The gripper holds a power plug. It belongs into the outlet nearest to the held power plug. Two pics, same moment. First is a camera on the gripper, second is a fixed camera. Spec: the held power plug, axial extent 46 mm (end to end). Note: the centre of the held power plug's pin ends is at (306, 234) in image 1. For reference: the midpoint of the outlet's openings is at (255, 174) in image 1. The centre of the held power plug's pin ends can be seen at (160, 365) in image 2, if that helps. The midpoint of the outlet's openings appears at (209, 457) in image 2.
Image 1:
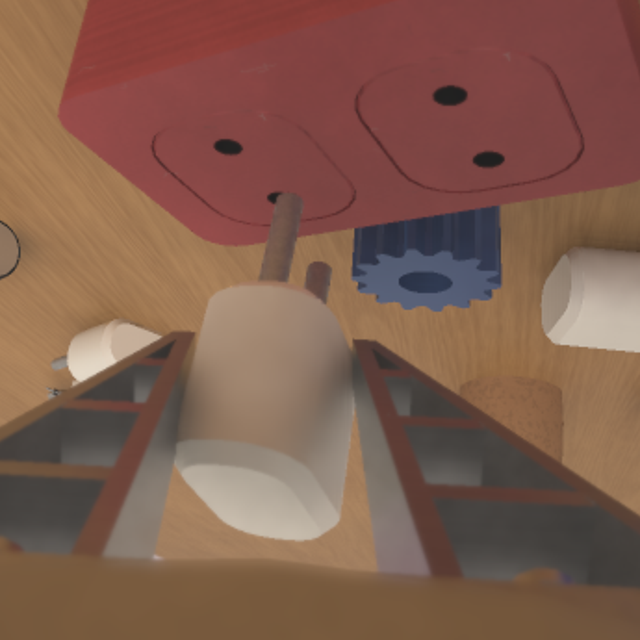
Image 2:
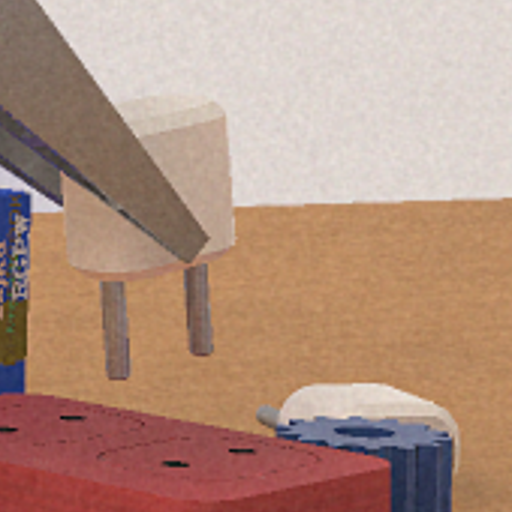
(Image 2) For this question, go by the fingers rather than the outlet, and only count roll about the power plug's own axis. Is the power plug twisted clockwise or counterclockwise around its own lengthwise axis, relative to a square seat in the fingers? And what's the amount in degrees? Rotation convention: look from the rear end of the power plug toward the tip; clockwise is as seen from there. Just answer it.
18° counterclockwise
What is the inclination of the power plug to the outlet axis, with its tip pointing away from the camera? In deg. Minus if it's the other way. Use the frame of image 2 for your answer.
+7
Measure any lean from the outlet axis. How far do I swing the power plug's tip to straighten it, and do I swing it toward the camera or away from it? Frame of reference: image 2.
7°, toward the camera
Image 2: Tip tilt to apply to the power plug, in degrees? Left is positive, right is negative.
+6°
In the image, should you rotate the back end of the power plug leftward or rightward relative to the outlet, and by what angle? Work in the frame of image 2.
Rightward, 6°
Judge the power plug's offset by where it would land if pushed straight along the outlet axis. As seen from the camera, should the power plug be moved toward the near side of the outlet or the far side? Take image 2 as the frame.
near
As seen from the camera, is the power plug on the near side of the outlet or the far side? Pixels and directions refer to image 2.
far
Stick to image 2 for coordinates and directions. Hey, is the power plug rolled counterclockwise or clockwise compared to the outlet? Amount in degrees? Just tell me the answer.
11° clockwise
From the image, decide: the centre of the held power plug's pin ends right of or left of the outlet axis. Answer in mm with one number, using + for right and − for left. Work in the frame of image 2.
-9
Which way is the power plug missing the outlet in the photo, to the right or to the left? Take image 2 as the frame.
It's missing it to the left.
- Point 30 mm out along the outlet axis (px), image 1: (234, 327)
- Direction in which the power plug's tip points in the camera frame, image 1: [0.20, -0.78, 0.59]
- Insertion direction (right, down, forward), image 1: [0.12, -0.87, 0.48]
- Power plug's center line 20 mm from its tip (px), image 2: (152, 254)
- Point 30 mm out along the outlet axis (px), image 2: (214, 284)
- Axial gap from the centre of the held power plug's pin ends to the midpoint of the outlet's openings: 14 mm
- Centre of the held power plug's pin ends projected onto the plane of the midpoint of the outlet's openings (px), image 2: (158, 447)
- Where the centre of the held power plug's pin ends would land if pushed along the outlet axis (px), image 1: (313, 162)
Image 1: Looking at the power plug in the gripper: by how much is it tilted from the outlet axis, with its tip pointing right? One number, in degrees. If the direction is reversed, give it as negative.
+5
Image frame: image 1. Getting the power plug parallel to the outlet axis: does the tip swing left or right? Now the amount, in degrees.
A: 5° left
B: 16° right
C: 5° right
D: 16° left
A
